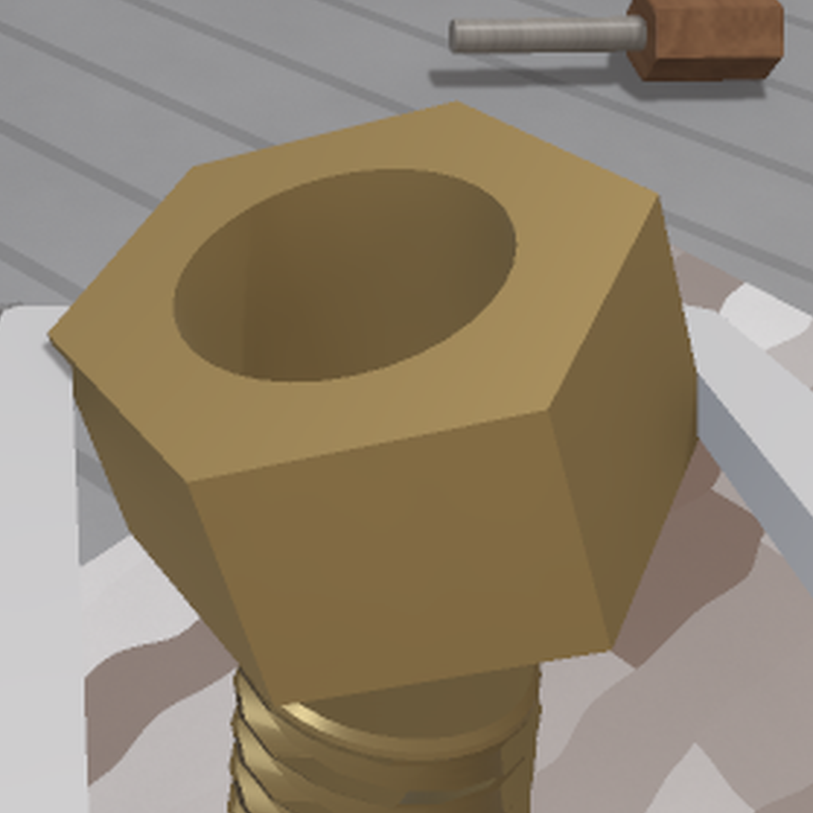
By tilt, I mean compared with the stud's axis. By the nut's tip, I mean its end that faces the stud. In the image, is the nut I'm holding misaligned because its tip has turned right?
Yes

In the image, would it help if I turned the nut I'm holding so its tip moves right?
No

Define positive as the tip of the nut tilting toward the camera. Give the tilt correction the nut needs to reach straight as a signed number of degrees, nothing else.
11

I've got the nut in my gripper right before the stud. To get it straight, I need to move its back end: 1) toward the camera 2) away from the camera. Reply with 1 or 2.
2

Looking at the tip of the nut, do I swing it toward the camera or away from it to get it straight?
Toward

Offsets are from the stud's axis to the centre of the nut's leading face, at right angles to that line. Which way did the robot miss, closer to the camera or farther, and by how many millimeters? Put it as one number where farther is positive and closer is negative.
+1.7 mm

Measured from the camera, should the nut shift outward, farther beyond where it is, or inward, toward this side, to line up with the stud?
Inward

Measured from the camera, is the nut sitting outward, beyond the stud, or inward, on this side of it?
Outward
